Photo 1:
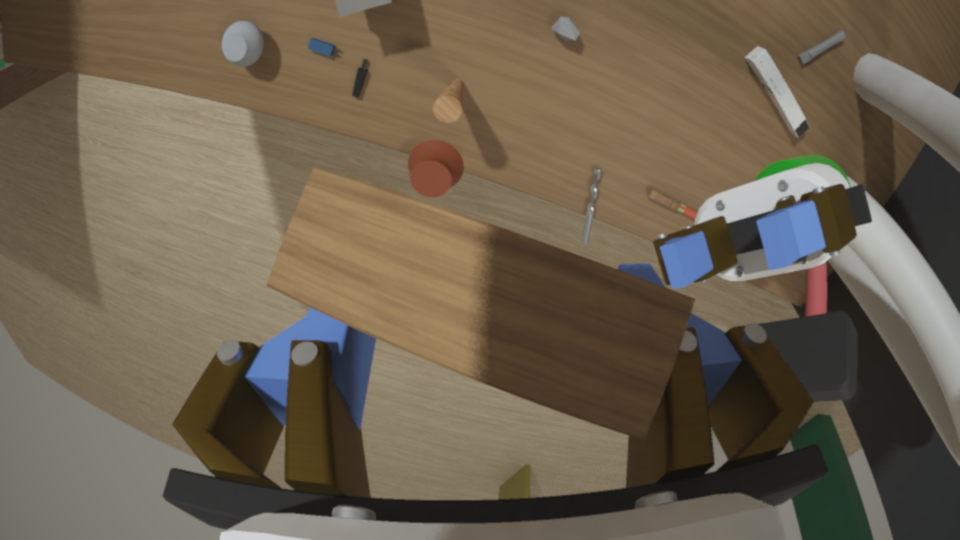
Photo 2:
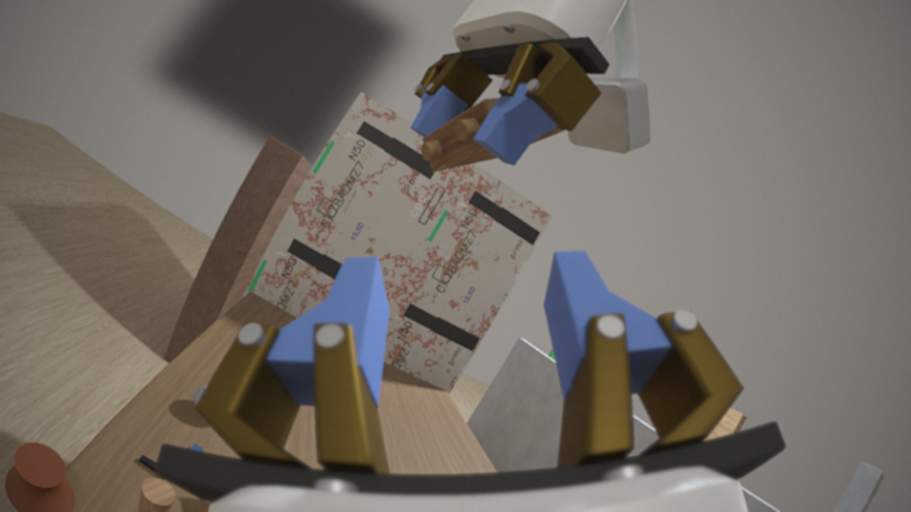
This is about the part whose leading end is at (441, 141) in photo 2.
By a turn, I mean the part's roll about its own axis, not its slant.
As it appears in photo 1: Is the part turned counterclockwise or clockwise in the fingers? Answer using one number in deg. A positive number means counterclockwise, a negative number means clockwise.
-23
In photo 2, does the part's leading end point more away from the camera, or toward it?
Toward
